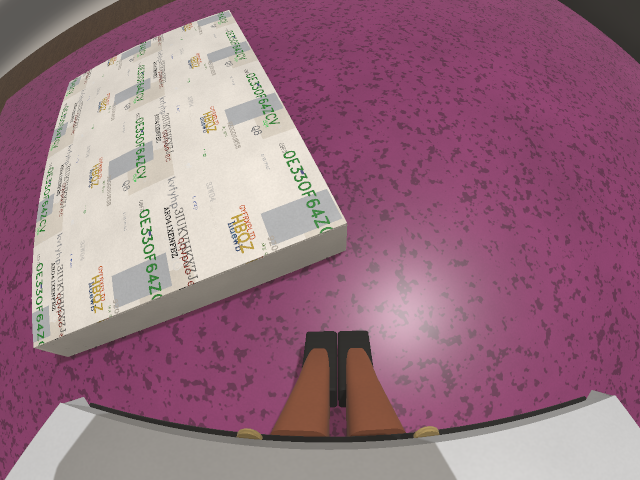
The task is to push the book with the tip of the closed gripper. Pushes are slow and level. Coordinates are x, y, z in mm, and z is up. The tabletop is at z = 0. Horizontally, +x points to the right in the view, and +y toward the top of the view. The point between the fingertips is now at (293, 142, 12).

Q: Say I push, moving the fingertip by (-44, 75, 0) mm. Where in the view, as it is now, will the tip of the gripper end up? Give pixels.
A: (236, 169)

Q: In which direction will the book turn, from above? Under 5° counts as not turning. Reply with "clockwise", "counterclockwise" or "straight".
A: counterclockwise
